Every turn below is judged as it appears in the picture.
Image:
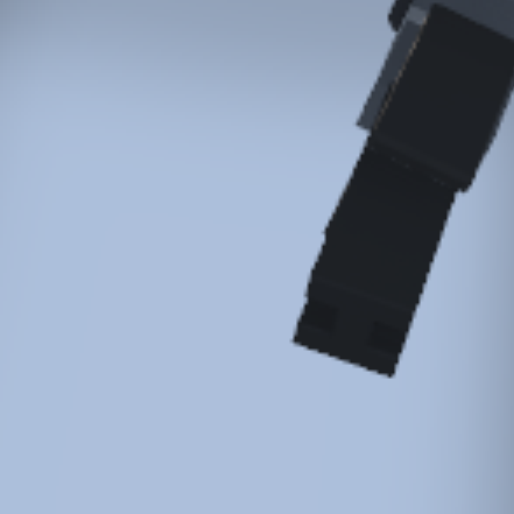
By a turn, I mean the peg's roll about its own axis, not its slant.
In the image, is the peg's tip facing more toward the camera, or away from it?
Toward
